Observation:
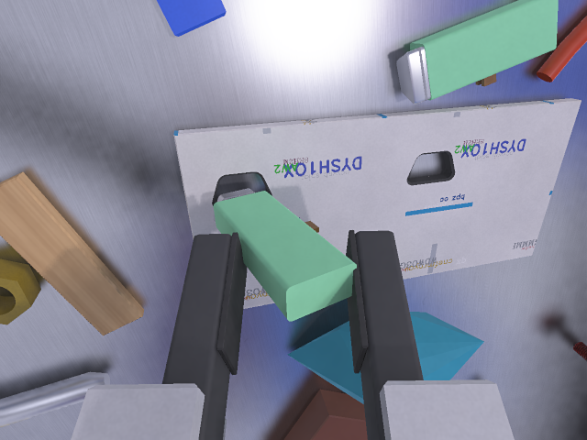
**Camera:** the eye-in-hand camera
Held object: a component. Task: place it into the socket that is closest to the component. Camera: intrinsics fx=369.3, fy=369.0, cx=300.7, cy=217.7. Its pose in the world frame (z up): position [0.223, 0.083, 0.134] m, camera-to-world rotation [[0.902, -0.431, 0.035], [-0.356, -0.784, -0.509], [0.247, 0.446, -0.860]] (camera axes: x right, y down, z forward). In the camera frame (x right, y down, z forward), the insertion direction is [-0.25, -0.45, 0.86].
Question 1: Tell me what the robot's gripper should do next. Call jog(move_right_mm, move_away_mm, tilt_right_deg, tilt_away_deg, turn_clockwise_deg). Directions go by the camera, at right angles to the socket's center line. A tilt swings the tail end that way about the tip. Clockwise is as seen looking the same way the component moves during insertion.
jog(3.1, -2.5, -15, -3, 0)
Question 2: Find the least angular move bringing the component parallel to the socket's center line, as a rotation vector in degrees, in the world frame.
[-6, -15, 0]
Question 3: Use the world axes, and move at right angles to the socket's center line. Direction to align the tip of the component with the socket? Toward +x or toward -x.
+x
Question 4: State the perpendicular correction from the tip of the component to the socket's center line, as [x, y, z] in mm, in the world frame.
[3.6, 1.8, 0.0]
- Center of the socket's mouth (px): (241,190)
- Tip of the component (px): (235,203)
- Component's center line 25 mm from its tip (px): (266,233)
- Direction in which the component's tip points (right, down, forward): [-0.50, -0.40, 0.77]
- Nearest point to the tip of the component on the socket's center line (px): (242,194)
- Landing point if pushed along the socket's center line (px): (234,198)
